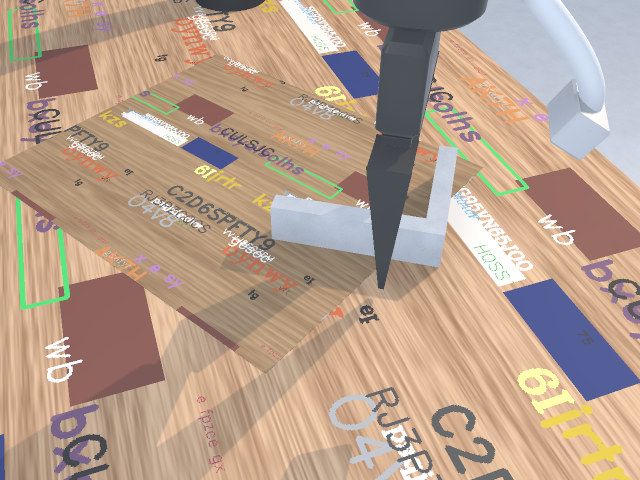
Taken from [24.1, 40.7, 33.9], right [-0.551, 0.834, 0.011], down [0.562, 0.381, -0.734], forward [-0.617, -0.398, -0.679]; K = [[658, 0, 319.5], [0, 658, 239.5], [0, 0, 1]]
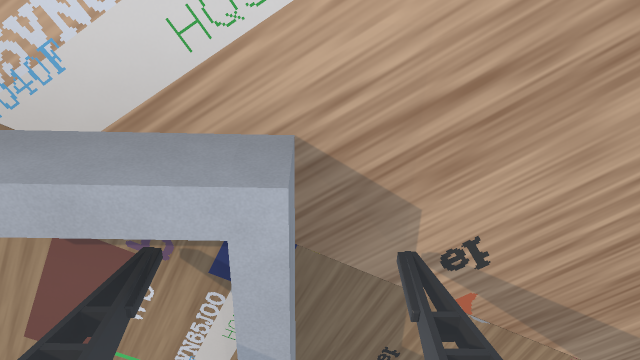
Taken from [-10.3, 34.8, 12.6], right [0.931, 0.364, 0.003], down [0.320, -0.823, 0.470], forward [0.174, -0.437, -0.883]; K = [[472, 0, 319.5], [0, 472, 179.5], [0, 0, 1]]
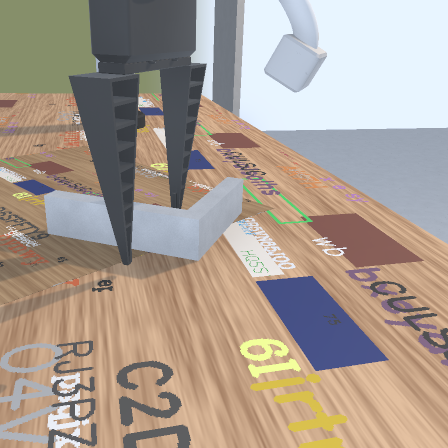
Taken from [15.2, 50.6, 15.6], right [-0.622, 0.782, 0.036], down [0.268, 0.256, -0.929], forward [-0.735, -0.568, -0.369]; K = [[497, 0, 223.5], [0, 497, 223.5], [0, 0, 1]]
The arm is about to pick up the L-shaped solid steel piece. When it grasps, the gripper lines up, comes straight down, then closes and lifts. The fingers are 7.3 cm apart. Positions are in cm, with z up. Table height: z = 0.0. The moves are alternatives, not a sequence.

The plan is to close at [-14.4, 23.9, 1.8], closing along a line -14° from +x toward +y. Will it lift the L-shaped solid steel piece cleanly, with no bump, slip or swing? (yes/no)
no

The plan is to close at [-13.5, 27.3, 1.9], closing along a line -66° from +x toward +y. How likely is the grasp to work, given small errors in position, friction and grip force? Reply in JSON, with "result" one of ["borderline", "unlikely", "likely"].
{"result": "borderline"}
